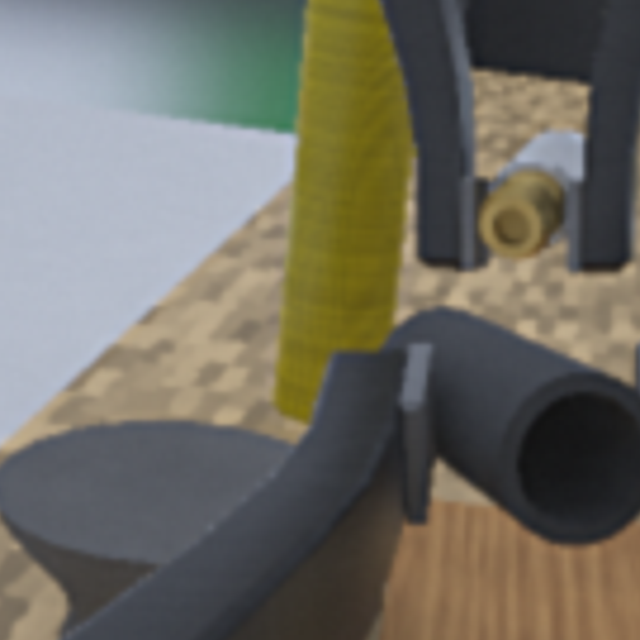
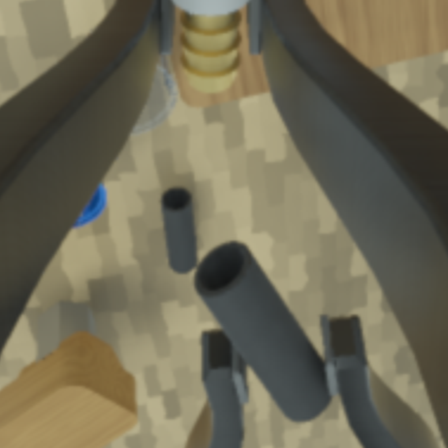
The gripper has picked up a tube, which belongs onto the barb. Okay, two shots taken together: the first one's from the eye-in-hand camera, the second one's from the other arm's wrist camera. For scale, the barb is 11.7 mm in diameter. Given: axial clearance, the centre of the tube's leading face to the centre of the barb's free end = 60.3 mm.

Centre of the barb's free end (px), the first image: (511, 227)
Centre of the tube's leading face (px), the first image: (440, 374)
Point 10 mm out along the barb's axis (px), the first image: (499, 240)
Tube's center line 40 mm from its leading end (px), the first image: (561, 447)
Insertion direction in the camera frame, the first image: [0.14, -0.19, 0.97]
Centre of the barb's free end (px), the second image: (210, 77)
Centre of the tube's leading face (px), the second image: (221, 267)
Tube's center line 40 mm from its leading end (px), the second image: (297, 378)
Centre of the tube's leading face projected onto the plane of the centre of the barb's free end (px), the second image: (222, 59)
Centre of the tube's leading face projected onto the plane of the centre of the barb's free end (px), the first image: (527, 263)

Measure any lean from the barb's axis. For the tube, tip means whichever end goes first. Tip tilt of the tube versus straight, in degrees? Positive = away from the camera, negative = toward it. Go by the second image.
+6°

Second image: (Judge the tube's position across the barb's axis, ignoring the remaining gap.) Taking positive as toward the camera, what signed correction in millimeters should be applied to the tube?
+5.4 mm

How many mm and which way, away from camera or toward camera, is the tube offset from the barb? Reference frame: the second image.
5.4 mm away from the camera.

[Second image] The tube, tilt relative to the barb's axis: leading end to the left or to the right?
Left

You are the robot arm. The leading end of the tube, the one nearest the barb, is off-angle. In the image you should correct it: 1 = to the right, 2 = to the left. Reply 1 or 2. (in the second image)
1

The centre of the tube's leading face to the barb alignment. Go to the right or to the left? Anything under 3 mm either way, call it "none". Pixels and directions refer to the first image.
none

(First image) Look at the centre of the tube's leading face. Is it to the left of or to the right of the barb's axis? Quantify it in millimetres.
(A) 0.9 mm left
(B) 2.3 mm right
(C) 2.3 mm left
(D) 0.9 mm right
B
